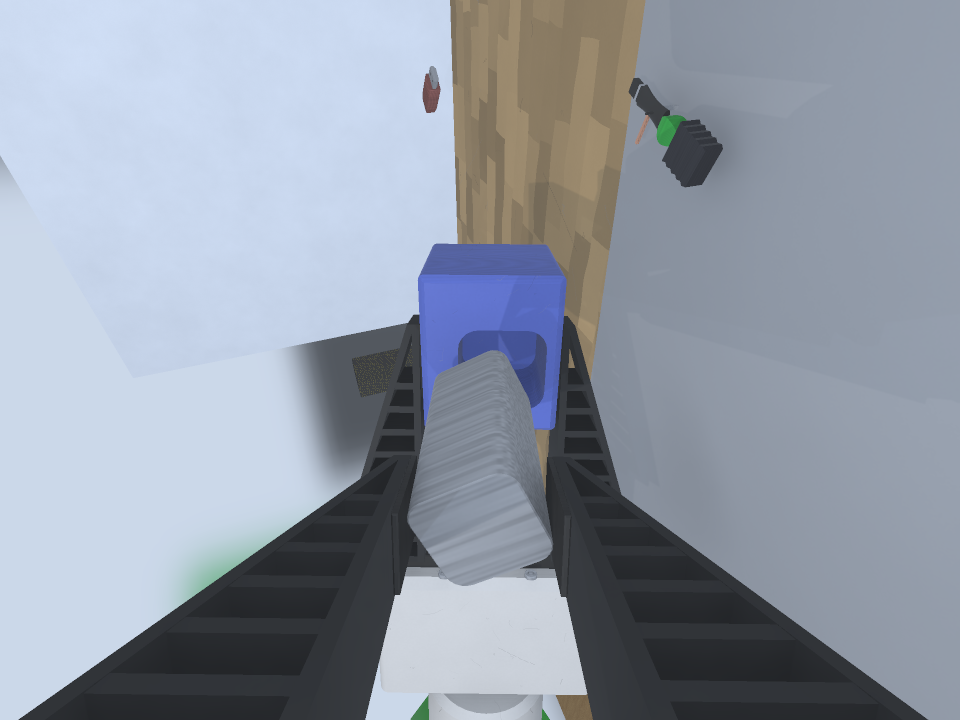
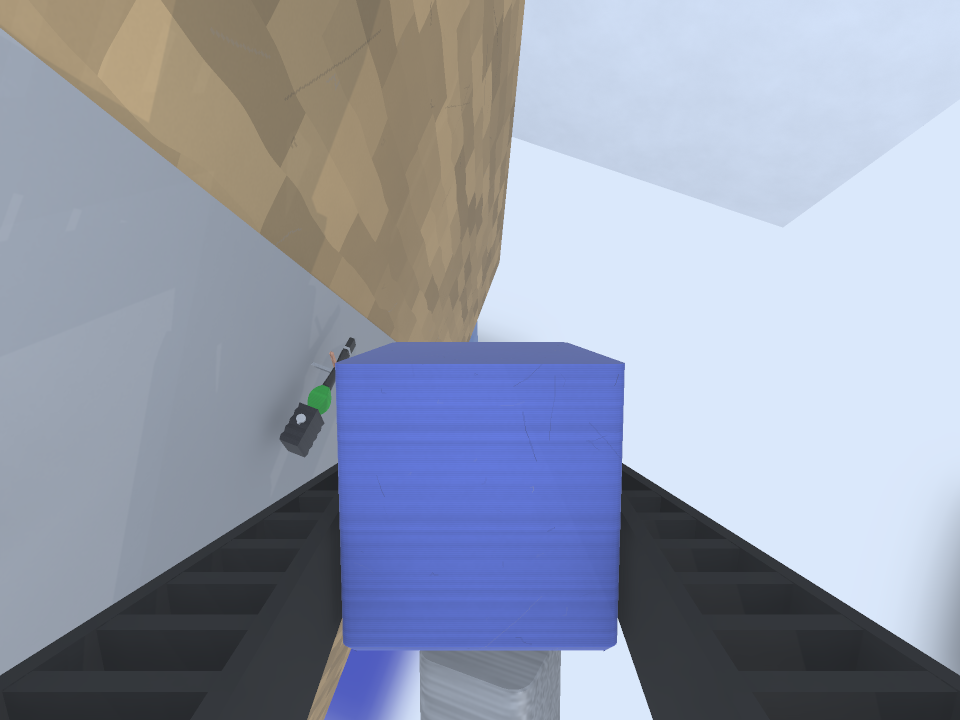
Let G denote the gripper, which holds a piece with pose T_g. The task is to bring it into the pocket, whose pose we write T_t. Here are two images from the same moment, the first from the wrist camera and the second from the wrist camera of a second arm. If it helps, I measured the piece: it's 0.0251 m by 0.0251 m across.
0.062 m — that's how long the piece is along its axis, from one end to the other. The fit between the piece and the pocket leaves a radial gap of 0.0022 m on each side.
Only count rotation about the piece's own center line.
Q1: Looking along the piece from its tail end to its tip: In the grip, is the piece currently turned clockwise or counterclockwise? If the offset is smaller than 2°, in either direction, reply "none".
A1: Counterclockwise
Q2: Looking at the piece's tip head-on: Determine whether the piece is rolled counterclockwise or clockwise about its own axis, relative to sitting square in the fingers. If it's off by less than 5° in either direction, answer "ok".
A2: Clockwise
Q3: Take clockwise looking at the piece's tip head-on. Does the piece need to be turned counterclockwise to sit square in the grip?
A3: Yes
